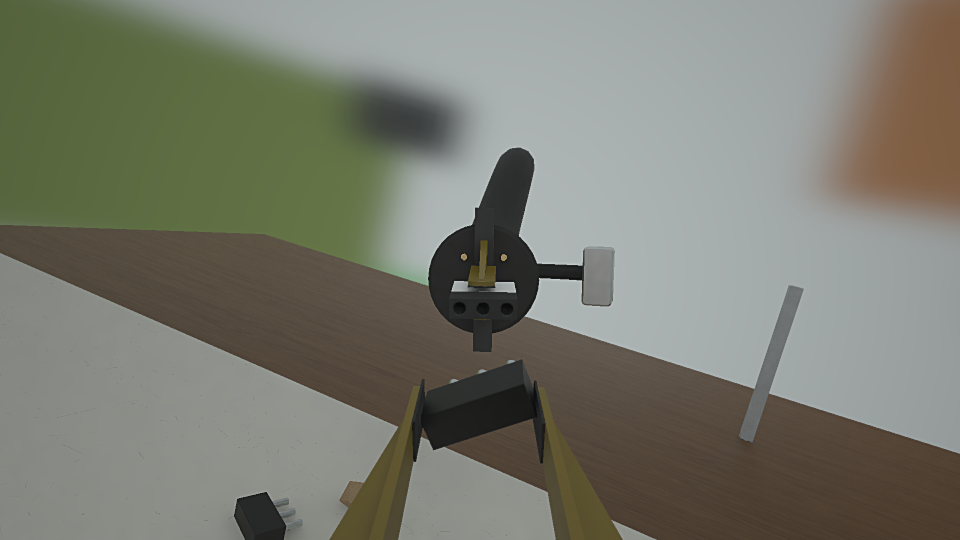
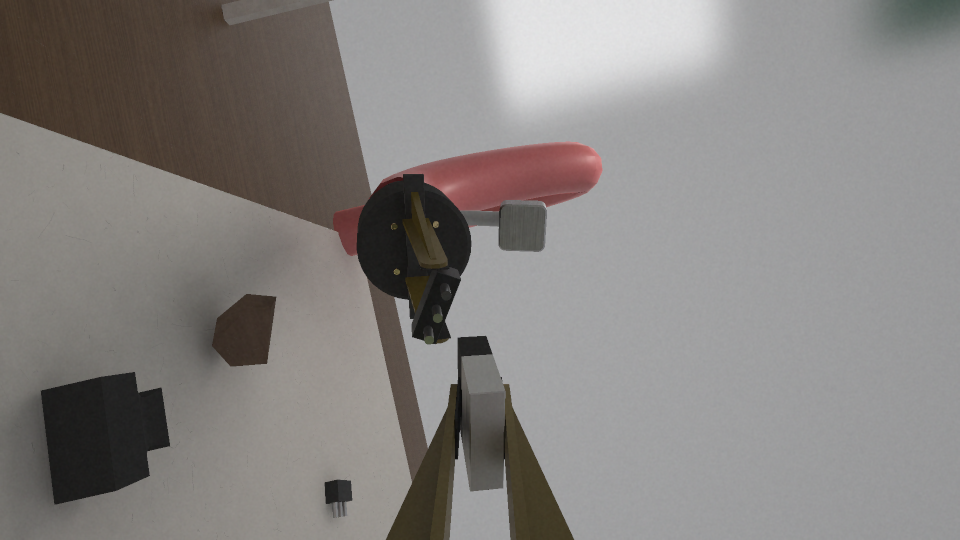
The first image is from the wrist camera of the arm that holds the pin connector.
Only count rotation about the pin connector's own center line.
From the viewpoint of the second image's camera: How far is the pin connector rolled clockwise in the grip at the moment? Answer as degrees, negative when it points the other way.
22
